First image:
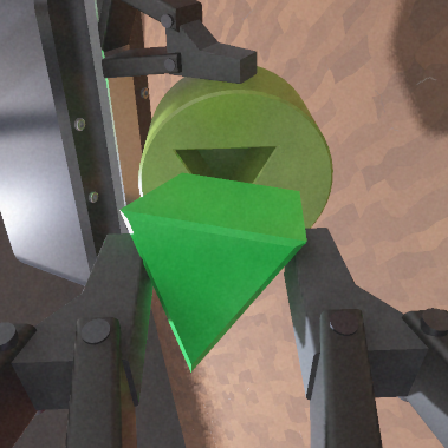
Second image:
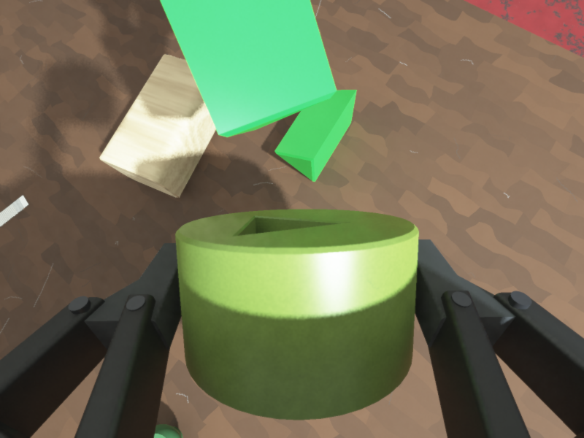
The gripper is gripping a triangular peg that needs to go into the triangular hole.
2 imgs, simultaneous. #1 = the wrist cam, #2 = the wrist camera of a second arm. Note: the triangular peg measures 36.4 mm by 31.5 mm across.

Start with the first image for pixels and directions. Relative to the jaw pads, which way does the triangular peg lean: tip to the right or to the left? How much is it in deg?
Right, 9 degrees
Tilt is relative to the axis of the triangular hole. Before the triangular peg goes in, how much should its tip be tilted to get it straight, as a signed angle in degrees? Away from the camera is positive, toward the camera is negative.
-20°
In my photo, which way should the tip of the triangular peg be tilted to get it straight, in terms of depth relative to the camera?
Toward the camera
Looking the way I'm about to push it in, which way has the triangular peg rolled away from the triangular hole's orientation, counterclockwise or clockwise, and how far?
Clockwise, 8°.
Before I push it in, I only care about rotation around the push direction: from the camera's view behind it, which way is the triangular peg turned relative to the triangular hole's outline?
Clockwise
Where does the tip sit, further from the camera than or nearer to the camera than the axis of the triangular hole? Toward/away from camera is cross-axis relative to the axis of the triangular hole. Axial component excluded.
Nearer
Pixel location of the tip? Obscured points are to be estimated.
(235, 213)
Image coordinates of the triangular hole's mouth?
(226, 175)
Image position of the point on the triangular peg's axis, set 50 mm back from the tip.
(209, 266)
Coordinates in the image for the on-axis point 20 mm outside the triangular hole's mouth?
(228, 202)
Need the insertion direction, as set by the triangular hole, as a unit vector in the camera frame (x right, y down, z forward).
[-0.04, -0.51, 0.86]
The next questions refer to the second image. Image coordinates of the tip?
(271, 121)
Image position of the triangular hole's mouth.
(280, 223)
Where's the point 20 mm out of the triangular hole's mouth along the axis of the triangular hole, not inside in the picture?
(279, 158)
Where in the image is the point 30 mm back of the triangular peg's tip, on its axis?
(230, 13)
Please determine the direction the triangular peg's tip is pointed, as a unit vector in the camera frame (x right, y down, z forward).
[0.35, 0.89, 0.29]
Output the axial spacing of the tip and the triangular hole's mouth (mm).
31.1 mm
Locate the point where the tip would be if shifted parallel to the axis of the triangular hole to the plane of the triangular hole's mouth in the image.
(274, 222)
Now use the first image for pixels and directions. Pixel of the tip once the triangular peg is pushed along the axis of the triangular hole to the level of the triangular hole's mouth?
(230, 169)
